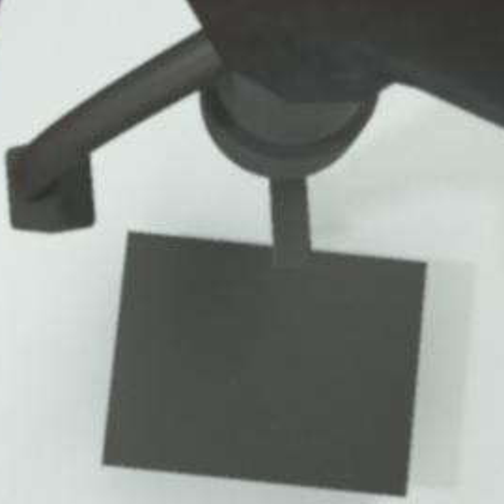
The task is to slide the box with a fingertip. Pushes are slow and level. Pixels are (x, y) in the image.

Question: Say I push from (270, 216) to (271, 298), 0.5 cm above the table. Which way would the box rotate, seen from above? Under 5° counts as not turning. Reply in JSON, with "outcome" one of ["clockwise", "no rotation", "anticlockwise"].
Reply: {"outcome": "no rotation"}
